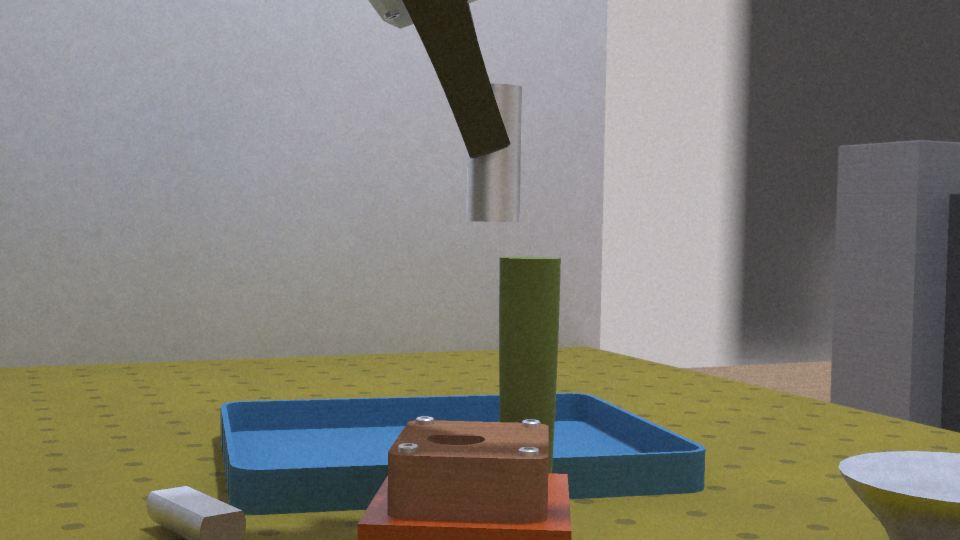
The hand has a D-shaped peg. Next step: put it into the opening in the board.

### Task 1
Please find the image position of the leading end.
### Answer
(493,221)

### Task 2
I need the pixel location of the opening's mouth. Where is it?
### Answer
(456,438)

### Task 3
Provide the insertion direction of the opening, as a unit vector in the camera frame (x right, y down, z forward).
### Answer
[-0.02, 1.00, 0.05]

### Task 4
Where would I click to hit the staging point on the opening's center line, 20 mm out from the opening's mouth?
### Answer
(457,371)

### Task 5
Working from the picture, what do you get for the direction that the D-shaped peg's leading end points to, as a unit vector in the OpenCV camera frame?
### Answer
[-0.02, 1.00, 0.05]

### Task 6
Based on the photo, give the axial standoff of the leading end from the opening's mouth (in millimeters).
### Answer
63.9

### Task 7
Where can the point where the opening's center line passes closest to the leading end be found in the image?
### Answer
(459,221)

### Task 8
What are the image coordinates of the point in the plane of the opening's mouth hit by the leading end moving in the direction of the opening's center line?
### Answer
(489,433)

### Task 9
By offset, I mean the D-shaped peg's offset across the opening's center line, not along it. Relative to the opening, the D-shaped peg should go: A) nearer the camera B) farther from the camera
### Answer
A

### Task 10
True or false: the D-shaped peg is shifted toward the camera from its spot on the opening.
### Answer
False
